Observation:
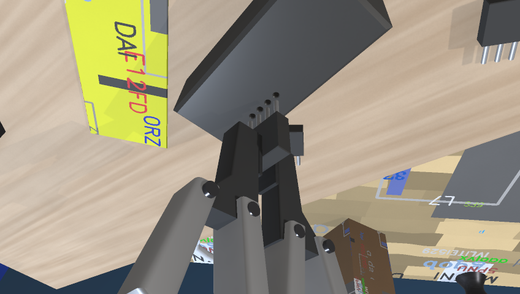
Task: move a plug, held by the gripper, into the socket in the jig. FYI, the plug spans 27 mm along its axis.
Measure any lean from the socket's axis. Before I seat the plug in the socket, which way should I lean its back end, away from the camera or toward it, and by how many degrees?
Toward the camera, by 4 degrees.
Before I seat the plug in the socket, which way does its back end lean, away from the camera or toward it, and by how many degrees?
Away from the camera, by 4 degrees.
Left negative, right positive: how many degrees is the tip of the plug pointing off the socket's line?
-6°
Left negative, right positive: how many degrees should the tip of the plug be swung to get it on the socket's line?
6°
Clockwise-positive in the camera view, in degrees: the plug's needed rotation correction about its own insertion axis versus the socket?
-3°
